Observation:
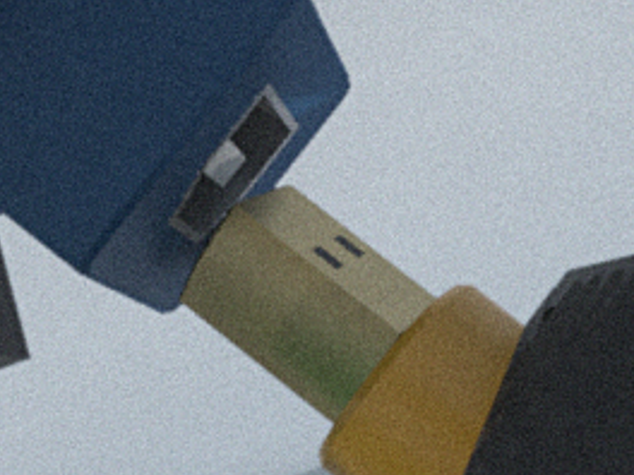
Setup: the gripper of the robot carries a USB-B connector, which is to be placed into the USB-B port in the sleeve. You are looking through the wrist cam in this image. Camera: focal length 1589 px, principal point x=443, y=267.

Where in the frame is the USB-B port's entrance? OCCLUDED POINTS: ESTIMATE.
x=233, y=169
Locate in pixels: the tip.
x=228, y=240
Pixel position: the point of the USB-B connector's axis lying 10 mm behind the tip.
x=363, y=346
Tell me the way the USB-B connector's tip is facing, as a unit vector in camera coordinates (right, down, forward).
[-0.78, -0.61, 0.11]
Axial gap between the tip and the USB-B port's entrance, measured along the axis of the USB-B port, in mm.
1.3 mm
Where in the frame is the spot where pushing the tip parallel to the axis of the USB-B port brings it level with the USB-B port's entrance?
x=211, y=227
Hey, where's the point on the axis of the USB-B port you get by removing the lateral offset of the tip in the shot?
x=251, y=183
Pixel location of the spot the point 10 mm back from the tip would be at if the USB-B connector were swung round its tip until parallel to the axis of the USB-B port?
x=363, y=344
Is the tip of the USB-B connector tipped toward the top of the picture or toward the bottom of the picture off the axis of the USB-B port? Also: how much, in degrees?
1° up
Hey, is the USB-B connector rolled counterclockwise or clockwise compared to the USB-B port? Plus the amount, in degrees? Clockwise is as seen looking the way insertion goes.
23° counterclockwise
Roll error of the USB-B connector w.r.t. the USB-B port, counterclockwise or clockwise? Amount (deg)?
23° counterclockwise
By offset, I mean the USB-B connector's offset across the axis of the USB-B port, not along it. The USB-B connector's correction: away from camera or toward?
Toward the camera.
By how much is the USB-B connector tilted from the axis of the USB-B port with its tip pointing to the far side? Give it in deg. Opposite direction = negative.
-2
